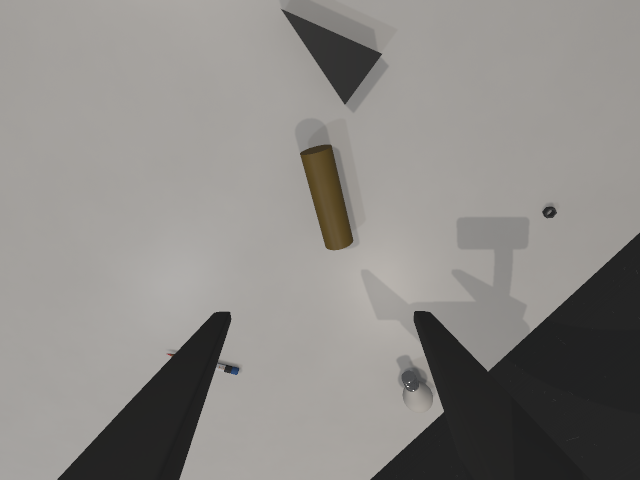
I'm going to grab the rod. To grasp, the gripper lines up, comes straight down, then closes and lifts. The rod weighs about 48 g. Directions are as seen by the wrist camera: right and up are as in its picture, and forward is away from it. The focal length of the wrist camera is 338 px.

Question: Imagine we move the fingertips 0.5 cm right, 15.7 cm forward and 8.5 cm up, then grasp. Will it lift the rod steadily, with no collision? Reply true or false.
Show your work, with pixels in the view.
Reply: Open fingertips: [283, 181] and [371, 181]
Their height above the table: 0.5 cm
Way in: clear.
The fingers overlap it by 2.2 cm from their tips.
Width at the pads: 2.8 cm
Once gripped, the pads press on it about 10° from head-on.
Weight: about 48 g
Center of mass: [328, 199], 1.4 cm horizontally from the middle of where it's gripped
The pads can hold that.
Answer: true

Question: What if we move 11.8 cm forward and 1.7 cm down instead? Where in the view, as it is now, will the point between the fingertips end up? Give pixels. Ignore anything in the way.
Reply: [321, 303]

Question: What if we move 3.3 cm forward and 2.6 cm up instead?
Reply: [321, 252]
